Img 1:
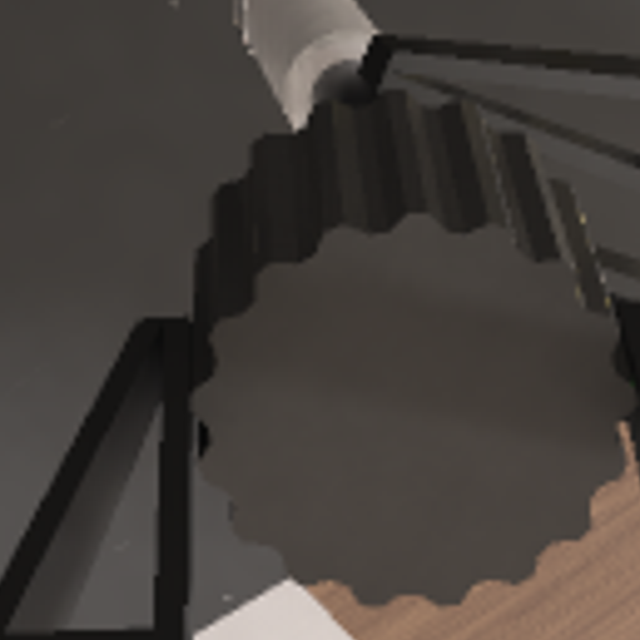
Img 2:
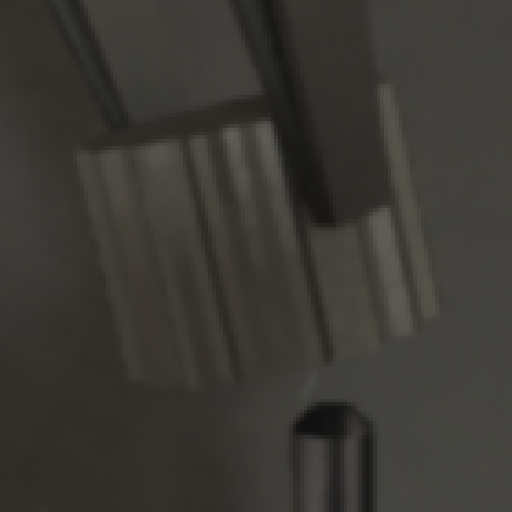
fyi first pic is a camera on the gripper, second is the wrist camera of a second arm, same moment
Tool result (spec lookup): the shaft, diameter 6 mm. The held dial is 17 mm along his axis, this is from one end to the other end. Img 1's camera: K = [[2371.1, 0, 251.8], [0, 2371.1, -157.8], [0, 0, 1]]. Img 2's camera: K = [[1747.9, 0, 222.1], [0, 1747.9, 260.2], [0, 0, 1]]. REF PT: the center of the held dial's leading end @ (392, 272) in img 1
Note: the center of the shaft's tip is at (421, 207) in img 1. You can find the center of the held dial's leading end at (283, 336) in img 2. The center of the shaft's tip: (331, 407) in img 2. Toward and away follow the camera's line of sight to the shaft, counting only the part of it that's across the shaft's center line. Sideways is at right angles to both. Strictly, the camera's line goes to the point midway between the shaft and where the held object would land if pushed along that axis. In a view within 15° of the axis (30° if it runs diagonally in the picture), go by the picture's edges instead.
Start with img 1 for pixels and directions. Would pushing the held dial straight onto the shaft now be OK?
No. Swing the held dial's tail end 9.6 degrees right and 5.0 degrees towards the camera, pivoting on its leading end. Move the held dial 3.5 mm right and 0.7 mm towards the camera. Then slide it straight on.
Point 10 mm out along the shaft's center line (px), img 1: (453, 257)
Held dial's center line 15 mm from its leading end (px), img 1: (411, 401)
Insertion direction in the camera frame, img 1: [-0.11, -0.13, 0.98]
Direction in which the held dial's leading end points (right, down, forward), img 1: [-0.01, -0.29, 0.96]
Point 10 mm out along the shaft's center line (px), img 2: (328, 271)
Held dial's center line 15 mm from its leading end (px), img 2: (237, 134)
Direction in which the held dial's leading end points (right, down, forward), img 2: [0.22, 0.96, 0.17]
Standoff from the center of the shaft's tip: 5.0 mm
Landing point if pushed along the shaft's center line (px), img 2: (285, 403)
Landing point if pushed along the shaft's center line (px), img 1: (378, 246)
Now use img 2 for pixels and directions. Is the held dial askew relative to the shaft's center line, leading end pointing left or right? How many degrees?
Right, 10.7 degrees
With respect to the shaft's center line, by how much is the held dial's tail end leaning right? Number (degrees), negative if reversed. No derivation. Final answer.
-10.7
